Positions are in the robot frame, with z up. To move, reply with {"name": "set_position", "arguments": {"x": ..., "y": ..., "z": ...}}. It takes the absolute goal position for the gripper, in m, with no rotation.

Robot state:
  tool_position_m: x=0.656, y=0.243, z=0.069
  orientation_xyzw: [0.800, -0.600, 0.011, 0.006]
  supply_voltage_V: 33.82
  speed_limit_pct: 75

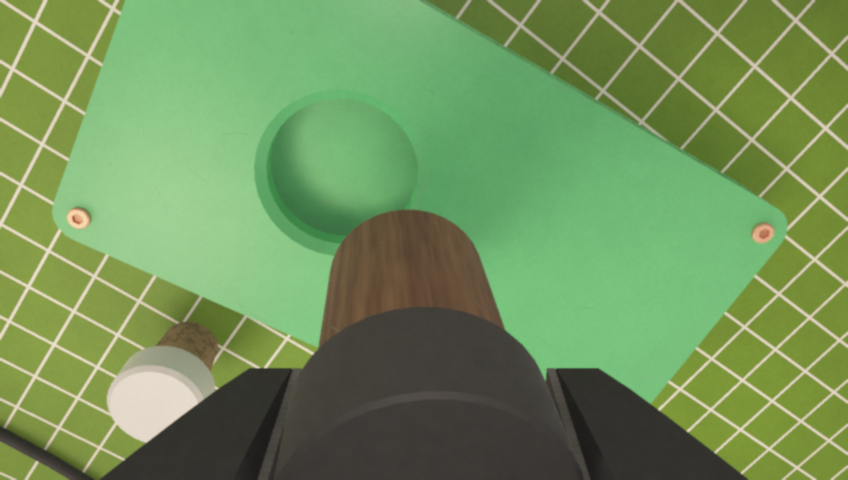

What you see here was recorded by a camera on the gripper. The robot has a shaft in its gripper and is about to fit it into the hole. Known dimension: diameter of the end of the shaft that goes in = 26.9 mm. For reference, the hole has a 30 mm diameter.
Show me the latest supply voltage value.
33.82 V
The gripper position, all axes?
x=0.656, y=0.243, z=0.069
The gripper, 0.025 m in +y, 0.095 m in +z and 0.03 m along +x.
{"name": "set_position", "arguments": {"x": 0.686, "y": 0.268, "z": 0.164}}
